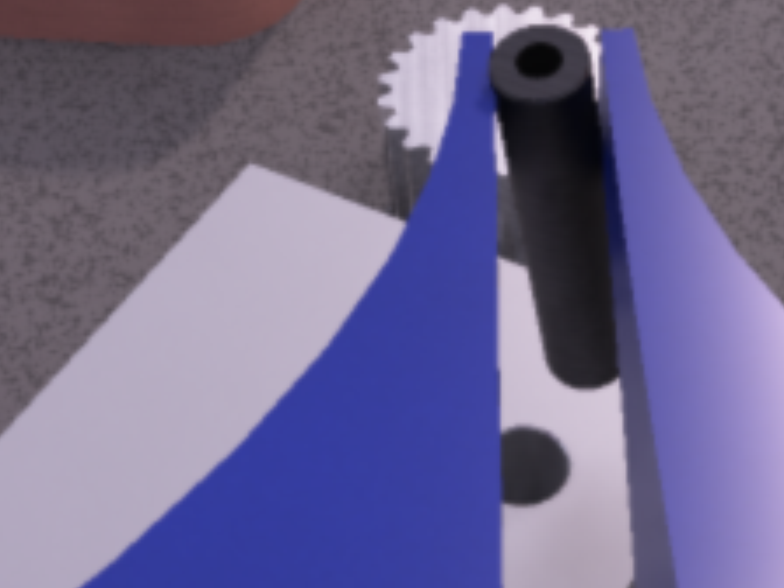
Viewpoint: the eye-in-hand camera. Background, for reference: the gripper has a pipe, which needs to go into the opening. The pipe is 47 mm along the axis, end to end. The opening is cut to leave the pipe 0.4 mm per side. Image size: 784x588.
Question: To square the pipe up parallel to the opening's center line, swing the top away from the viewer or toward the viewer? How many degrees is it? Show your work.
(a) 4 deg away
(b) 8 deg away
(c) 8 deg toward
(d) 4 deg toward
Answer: If it were straight, the pipe would be seen about 40° from end-on
It's seen about 32° from end-on
Its top leans 40 - 32 = 8° toward the viewer, so its bottom points away from the viewer
=> b
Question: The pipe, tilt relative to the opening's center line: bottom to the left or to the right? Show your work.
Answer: Bottom at [587, 351]
30 mm back along its center line: [558, 176]
If it were straight, that would be at [581, 141]
The difference has a component of 24.9 px to the left
At about 10.65 px/mm, that's 24.9 / 10.65 = 2.3 mm
Its top leans asin(2.3 / 30) = 4° that way, so its bottom points to the right
=> right
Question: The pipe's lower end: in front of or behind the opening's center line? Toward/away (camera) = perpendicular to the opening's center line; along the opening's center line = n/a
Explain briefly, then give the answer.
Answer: Bottom at [587, 351], opening at [522, 465]
Gap along the axis ≈ 14.8 mm
Pushed straight in, it lands at [590, 441]
Its miss has a component of 21.4 px away from the viewer
Scale that way ≈ 7.66 px/mm
Offset = 21.4 / 7.66 = 2.8 mm
=> behind
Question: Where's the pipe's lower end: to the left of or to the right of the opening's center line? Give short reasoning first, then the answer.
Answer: Bottom at [587, 351], opening at [522, 465]
Gap along the axis ≈ 14.8 mm
Pushed straight in, it lands at [590, 441]
Its miss has a component of 69.0 px to the right
Scale that way ≈ 9.19 px/mm
Offset = 69.0 / 9.19 = 7.5 mm
=> right
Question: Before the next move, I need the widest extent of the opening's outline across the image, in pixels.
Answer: 92 px
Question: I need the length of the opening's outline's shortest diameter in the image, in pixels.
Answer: 77 px
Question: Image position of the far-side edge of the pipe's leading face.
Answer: [584, 314]
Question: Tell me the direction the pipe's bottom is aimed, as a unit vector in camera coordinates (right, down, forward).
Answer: [0.14, 0.71, 0.69]
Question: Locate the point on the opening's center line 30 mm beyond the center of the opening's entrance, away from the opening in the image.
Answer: [509, 274]
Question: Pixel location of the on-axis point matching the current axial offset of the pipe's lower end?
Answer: [516, 375]
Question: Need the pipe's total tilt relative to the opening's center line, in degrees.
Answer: 9 deg
